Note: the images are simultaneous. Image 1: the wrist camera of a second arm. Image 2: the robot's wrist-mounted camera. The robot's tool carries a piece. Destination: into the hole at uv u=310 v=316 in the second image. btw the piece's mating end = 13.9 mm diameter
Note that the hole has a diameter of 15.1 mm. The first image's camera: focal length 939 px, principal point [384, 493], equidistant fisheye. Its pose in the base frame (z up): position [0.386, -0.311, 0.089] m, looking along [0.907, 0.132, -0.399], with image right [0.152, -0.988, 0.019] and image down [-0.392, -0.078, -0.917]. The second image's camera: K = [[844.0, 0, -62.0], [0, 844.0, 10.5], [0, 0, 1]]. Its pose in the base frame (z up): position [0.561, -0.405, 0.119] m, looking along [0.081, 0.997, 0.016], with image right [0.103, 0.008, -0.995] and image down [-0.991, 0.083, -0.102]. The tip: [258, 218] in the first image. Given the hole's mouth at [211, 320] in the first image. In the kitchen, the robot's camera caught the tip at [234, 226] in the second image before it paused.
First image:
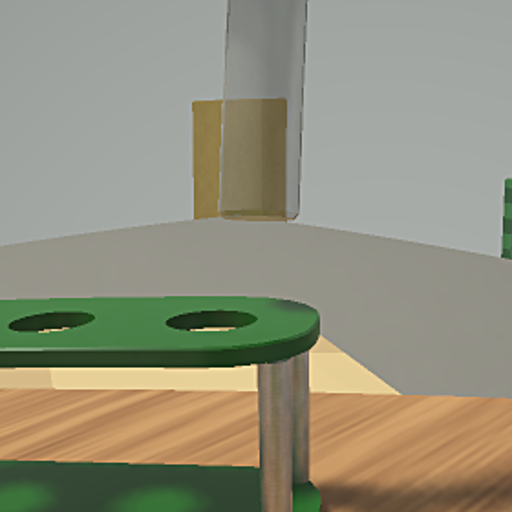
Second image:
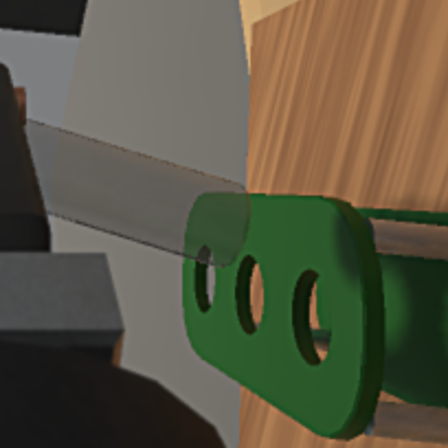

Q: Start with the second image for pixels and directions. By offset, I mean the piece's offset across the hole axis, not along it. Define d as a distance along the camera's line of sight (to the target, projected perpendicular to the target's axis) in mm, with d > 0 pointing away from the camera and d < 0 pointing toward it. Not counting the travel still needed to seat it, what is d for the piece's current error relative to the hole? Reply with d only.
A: -6.7
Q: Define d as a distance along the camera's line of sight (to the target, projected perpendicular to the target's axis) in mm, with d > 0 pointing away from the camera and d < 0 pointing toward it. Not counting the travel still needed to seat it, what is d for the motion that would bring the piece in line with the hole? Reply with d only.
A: 6.7
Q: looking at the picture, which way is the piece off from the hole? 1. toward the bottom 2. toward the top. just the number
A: 2
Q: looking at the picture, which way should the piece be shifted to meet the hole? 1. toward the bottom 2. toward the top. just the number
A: 1
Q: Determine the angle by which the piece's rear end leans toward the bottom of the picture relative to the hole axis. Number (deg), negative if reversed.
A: -11
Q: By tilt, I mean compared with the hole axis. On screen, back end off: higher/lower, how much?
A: Higher, 11°
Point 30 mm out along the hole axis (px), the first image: [207, 136]
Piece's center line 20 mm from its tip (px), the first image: [262, 105]
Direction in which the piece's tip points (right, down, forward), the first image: [-0.03, 0.98, 0.22]
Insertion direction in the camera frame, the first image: [-0.02, 0.92, 0.40]
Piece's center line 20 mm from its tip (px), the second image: [115, 190]
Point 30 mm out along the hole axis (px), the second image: [129, 297]
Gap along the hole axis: 1.51 cm
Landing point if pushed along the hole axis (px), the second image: [328, 236]
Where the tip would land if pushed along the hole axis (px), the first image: [259, 303]
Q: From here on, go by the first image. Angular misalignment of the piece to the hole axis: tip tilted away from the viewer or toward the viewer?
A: Toward
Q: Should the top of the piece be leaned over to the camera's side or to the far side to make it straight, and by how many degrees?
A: To the camera's side, 11 degrees.
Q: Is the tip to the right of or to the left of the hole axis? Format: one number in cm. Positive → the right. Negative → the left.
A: 0.83
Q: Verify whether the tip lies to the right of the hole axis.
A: Yes
